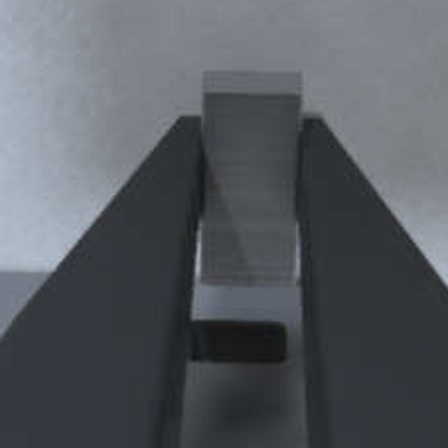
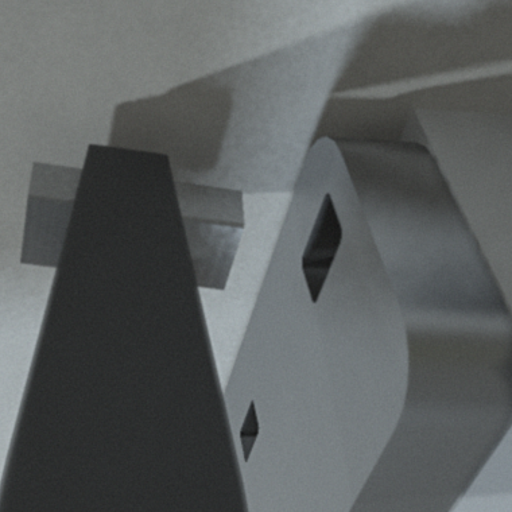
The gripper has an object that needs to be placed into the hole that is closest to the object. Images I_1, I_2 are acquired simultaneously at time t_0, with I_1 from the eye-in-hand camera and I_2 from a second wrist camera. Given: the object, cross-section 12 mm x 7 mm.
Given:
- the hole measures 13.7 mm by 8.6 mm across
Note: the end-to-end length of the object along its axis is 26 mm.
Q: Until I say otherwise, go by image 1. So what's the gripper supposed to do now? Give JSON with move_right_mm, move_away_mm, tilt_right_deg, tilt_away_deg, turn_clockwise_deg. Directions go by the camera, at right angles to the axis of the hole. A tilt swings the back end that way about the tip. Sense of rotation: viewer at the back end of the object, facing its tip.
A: {"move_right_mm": -1.4, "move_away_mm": 0.8, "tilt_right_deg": 0, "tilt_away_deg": -7, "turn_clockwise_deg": 0}

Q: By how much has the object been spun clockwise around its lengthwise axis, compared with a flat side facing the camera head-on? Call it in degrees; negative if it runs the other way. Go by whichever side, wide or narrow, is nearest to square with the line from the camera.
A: 0
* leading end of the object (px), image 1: (247, 272)
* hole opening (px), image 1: (235, 341)
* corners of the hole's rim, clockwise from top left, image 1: (187, 318), (286, 321), (287, 364), (183, 361)
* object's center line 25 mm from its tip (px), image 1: (251, 92)
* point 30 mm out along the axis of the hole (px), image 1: (238, 153)
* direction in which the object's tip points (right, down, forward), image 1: [-0.01, 0.91, 0.42]
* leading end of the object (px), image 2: (232, 241)
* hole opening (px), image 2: (320, 248)
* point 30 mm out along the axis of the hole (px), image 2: (93, 239)
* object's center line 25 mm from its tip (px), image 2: (37, 214)
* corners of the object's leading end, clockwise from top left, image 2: (241, 188), (244, 225), (223, 292), (221, 255)
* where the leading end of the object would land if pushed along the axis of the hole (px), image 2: (325, 245)
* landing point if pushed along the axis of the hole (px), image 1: (246, 345)
